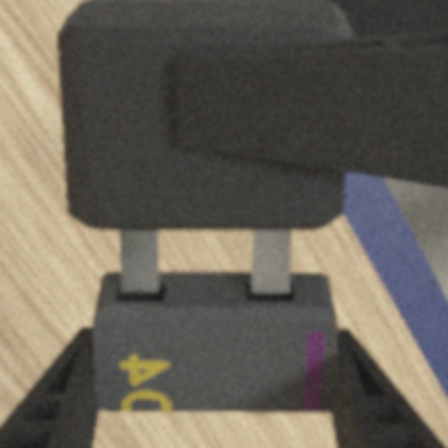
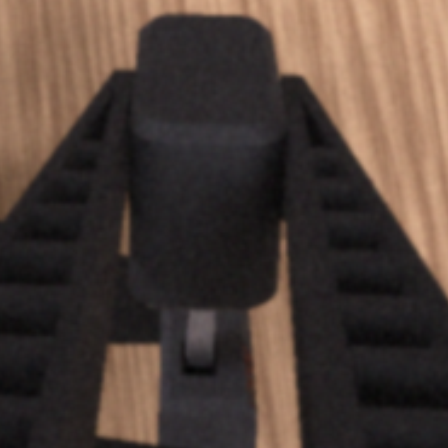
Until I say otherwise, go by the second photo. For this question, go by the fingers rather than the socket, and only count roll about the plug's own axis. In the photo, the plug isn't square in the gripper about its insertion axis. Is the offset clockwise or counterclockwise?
Counterclockwise
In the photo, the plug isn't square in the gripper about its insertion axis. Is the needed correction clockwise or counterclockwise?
Clockwise
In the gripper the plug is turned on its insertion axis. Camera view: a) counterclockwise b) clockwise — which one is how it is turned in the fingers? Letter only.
a
